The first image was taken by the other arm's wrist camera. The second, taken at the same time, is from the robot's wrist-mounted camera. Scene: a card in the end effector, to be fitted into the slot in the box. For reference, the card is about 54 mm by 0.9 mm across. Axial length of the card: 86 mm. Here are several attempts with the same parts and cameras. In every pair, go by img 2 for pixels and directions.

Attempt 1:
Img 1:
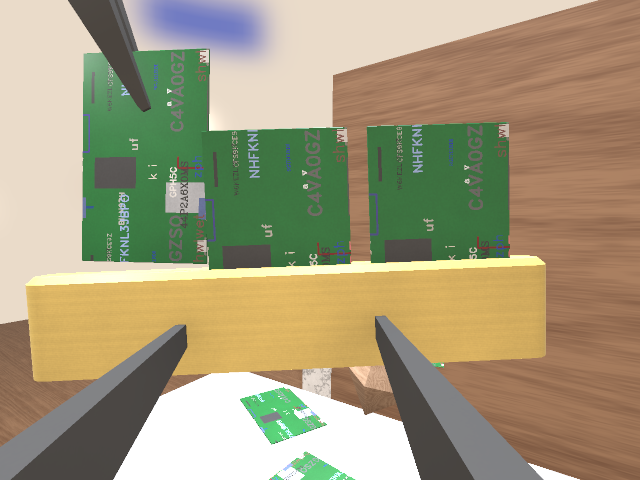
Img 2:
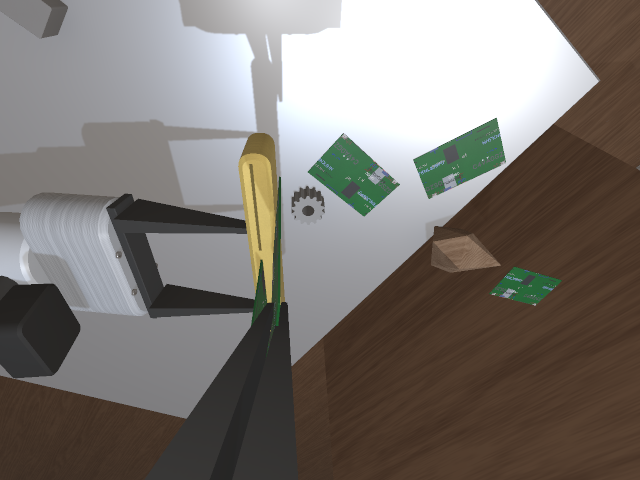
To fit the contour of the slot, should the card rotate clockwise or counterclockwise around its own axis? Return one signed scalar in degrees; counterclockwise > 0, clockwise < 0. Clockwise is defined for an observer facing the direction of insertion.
7
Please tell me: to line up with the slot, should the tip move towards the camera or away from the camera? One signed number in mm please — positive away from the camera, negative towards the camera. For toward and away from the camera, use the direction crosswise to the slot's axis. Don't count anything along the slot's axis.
-2.1
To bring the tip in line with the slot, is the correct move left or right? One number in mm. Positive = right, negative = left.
-12.0
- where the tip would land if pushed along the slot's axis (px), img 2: [276, 217]
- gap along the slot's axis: 2.7 mm

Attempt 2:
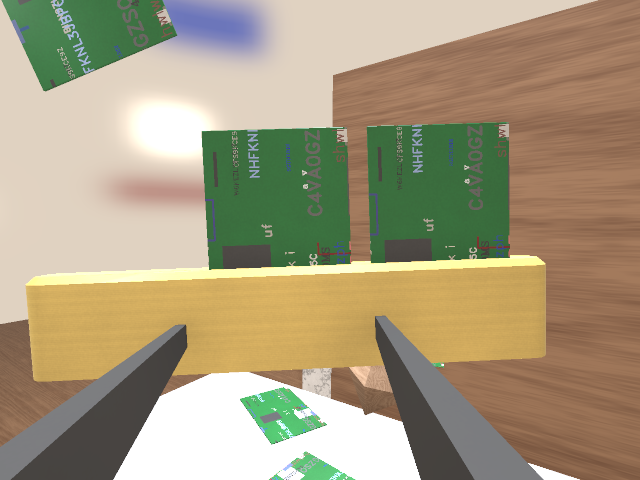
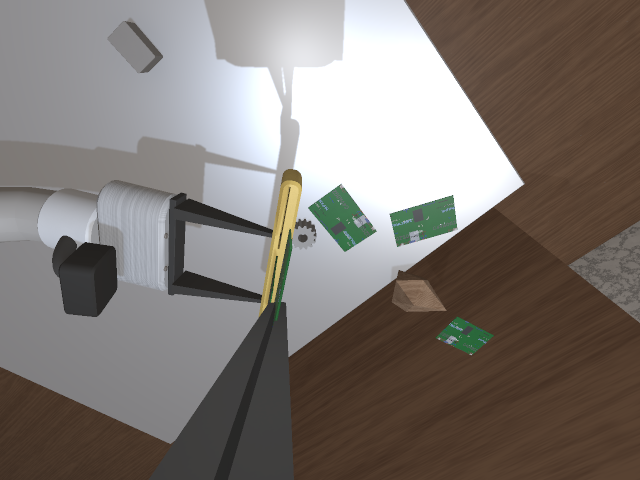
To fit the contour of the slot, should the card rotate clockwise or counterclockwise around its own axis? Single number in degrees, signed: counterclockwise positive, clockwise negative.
1
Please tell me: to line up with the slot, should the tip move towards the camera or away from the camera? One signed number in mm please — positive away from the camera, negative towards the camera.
-1.9
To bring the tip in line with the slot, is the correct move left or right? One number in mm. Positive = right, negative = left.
-2.1
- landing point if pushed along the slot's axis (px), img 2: [286, 221]
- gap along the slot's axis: 77.9 mm

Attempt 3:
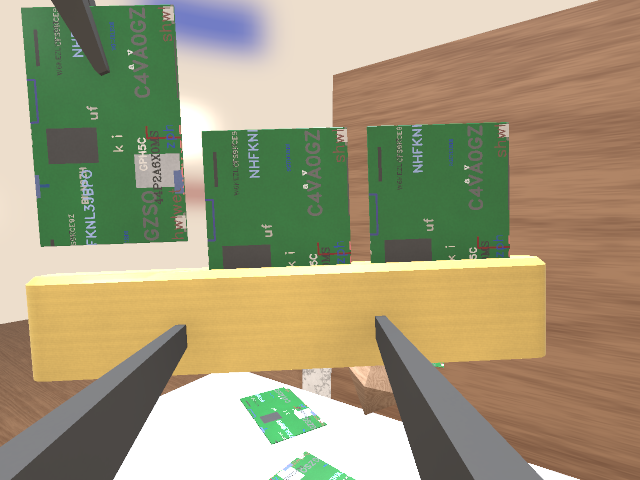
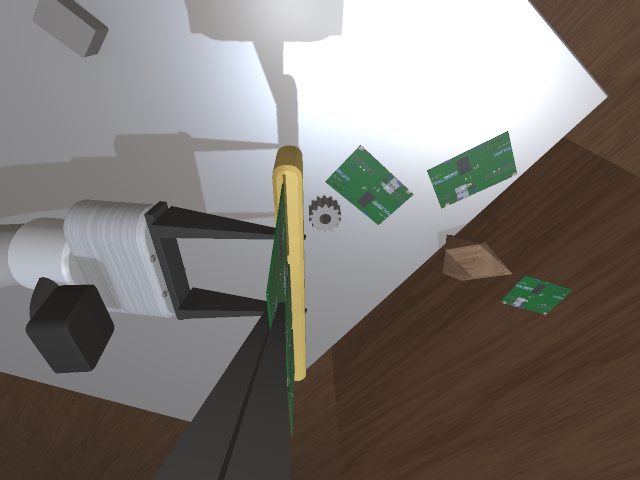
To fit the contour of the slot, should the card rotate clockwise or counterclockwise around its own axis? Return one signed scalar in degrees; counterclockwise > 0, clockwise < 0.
0
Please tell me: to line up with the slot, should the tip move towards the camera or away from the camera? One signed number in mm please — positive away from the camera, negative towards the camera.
0.0
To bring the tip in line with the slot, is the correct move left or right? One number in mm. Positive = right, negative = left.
0.0
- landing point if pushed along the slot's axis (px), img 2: [286, 218]
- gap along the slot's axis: 11.0 mm

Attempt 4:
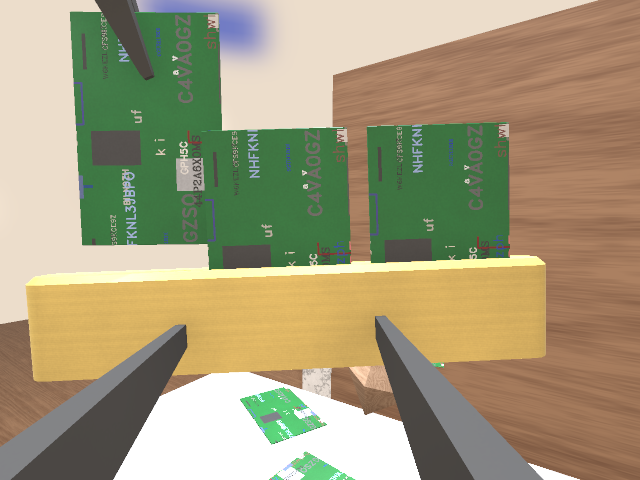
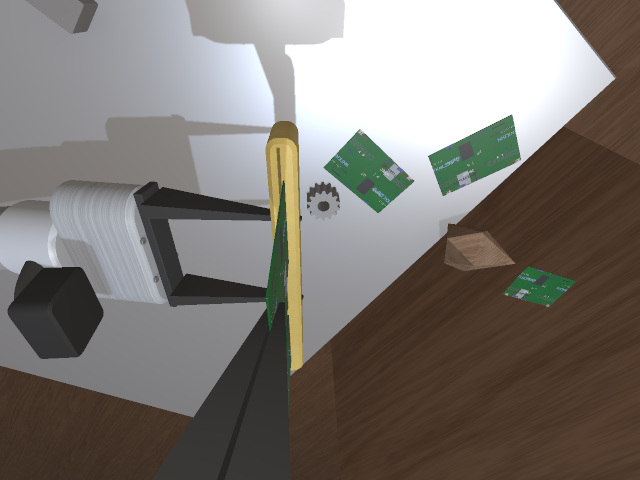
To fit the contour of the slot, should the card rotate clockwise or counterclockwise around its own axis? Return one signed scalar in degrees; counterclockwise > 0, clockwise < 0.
0
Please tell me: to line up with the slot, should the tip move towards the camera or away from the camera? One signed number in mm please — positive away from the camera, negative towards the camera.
-12.6
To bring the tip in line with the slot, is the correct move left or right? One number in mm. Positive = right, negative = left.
-5.0
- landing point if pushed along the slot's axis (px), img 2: [287, 216]
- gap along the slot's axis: 10.1 mm

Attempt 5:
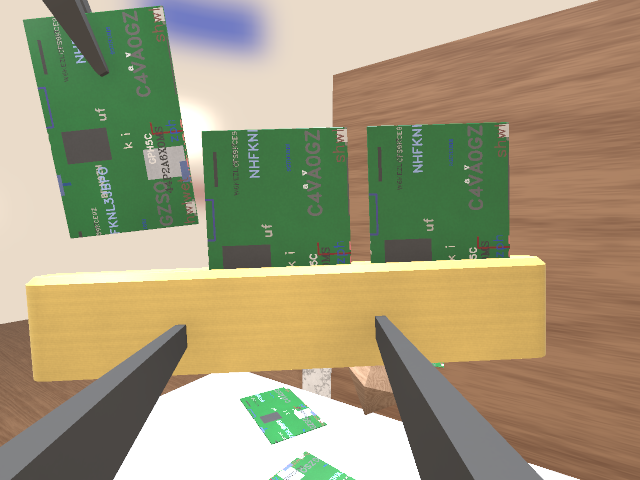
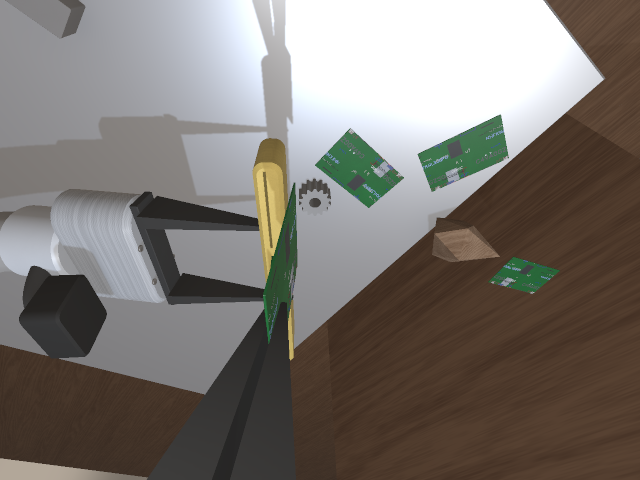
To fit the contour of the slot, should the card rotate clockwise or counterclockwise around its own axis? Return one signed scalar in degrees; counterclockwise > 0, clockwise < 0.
0
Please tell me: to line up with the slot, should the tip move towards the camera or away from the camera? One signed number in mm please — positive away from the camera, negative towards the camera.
3.4
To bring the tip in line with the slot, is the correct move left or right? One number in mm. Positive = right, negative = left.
-16.8
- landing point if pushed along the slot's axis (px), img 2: [296, 211]
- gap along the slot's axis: 15.7 mm

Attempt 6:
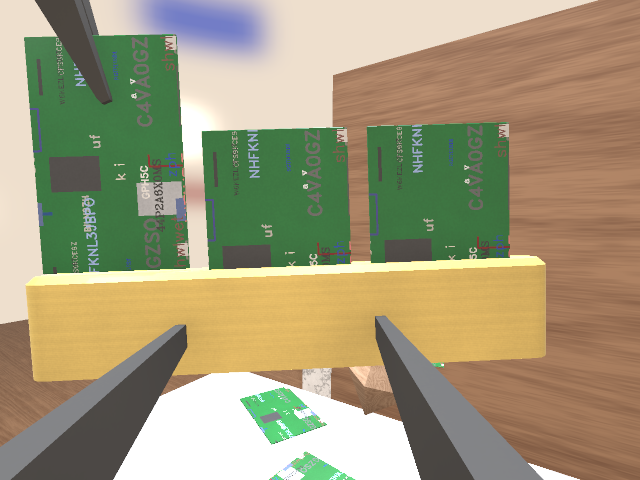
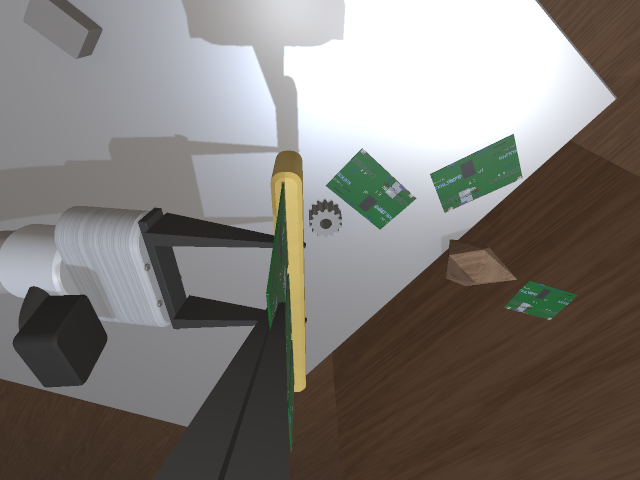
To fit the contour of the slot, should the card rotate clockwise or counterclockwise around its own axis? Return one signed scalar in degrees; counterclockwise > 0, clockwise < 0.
0
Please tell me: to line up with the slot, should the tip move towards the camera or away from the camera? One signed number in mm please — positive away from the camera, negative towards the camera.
-0.1
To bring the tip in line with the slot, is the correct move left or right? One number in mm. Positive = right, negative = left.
0.0
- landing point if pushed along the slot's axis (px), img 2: [285, 227]
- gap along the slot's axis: 0.7 mm
